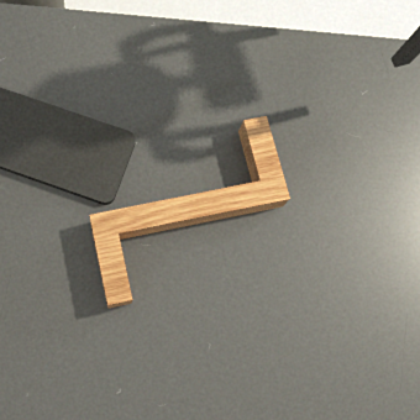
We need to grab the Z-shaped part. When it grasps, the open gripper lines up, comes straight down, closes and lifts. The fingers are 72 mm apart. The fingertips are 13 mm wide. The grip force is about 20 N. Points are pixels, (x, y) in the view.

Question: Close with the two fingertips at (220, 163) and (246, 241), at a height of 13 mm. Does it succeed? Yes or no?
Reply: Yes
